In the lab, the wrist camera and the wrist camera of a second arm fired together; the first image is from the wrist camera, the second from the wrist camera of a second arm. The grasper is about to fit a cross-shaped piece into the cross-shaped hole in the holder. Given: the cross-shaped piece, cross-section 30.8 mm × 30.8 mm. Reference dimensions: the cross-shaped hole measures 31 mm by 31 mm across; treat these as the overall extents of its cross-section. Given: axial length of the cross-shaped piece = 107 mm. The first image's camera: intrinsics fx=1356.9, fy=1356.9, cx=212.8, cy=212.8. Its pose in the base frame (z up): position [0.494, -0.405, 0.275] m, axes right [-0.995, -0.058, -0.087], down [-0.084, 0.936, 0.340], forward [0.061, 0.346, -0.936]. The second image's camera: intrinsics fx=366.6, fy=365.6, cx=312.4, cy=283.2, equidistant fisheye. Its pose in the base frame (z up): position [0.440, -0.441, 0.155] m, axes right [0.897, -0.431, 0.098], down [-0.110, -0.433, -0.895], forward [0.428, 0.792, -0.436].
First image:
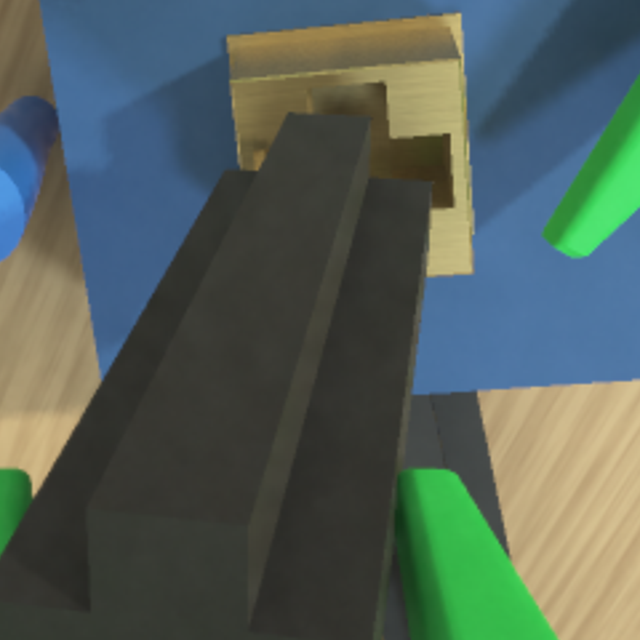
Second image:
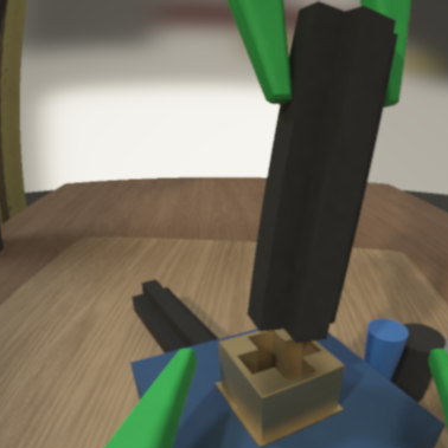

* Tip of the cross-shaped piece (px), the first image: [326, 213]
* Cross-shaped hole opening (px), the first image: [353, 179]
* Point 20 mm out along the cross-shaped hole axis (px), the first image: [355, 223]
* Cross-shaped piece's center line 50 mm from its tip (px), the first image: [277, 362]
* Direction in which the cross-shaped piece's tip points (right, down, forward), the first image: [0.19, -0.34, 0.92]
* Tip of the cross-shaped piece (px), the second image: [291, 319]
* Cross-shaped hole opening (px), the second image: [280, 353]
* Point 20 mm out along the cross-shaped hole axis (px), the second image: [283, 309]
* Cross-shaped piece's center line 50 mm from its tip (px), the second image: [317, 184]
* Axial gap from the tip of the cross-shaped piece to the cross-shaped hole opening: 14.5 mm
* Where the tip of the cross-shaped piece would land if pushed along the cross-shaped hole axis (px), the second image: [289, 350]
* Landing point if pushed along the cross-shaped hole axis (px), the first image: [327, 182]
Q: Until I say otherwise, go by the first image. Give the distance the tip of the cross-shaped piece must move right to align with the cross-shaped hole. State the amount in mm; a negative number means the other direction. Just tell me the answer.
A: 4.2
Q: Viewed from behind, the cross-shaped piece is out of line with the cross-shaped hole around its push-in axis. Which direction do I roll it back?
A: Counterclockwise
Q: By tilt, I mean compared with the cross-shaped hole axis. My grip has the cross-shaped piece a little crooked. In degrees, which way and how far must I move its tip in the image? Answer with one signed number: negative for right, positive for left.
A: 6°
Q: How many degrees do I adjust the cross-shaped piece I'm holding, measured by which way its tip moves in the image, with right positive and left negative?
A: -6°
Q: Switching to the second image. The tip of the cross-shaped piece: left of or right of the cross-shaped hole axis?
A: Right
